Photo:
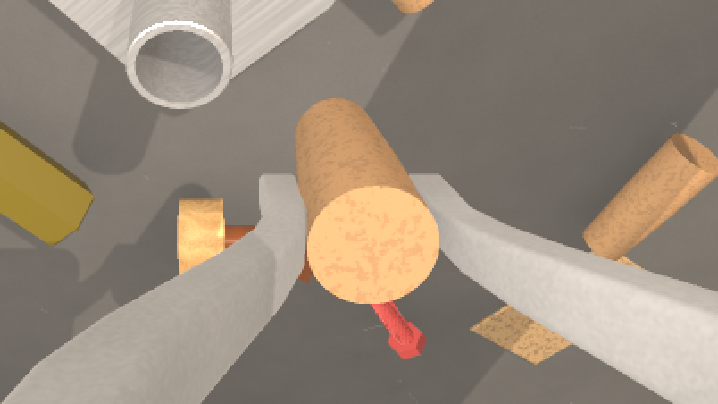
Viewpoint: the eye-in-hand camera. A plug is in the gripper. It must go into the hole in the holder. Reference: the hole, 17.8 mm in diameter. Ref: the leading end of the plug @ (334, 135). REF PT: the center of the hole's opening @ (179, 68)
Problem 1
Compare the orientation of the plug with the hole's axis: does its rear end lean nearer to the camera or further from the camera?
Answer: nearer
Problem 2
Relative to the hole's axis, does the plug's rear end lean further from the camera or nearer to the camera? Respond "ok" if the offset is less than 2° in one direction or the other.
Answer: nearer
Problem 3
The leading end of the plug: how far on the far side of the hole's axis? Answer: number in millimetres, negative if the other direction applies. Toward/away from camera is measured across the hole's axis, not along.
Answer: 6.4
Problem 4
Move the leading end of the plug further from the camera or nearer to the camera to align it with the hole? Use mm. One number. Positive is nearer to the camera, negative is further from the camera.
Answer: 6.4
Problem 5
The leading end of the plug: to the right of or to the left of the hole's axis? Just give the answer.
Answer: right
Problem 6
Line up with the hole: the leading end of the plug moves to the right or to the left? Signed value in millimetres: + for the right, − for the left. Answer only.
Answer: -29.4
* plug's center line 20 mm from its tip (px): (348, 175)
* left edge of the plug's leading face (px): (295, 138)
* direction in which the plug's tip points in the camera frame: [0.02, -0.36, 0.93]
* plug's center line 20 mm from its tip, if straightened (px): (347, 211)
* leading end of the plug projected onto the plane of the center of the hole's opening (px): (325, 84)
